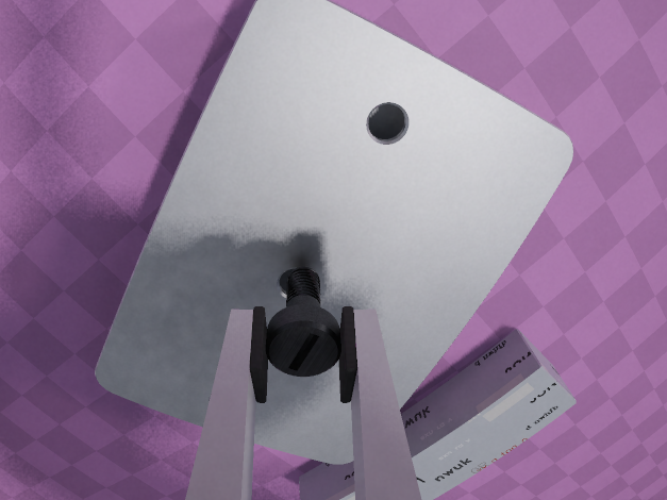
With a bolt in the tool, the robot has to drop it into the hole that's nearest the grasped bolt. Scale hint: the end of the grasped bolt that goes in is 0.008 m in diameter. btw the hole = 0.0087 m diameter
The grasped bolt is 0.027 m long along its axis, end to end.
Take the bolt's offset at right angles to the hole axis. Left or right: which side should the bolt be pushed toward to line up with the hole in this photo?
left

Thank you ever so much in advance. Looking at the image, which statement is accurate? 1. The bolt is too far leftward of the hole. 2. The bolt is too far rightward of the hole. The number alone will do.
2

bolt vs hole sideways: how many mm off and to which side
2 mm, right

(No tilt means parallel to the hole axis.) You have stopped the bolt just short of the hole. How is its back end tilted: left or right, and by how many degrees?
Left, 2.9°

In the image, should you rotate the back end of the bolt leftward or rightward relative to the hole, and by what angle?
Rightward, 2.9°

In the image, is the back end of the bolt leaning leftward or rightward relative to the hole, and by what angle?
Leftward, 2.9°

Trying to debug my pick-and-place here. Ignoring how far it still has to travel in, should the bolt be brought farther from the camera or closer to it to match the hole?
Farther

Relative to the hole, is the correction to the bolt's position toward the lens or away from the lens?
Away from the lens
